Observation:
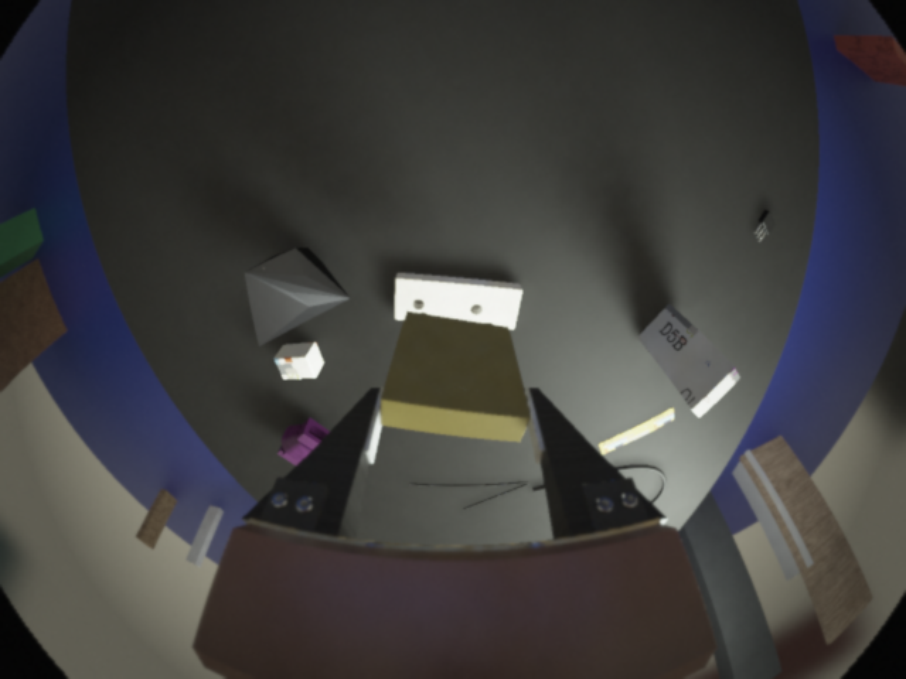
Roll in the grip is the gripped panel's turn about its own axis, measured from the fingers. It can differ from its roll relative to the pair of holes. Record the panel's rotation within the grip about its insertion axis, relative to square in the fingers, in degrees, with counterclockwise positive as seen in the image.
-10°
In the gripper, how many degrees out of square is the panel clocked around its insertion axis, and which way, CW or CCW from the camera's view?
10° CW
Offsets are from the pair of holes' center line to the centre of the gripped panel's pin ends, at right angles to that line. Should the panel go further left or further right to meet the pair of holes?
left
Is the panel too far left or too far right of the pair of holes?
right
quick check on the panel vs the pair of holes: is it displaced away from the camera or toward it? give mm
toward the camera, 3.6 mm
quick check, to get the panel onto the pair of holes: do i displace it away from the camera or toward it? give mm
away from the camera, 3.6 mm
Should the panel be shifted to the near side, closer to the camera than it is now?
No
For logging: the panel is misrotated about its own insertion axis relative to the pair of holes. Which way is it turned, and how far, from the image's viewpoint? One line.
clockwise 4 degrees
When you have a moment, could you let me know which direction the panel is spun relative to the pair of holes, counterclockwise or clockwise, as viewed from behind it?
Clockwise
